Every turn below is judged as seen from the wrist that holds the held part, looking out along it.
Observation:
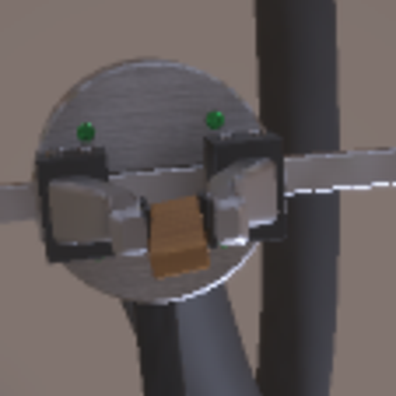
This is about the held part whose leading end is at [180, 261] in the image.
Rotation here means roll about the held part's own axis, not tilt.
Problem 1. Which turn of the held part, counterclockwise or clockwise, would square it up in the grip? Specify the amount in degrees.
Counterclockwise, 7°
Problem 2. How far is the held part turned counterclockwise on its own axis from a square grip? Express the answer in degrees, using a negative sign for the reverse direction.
-7
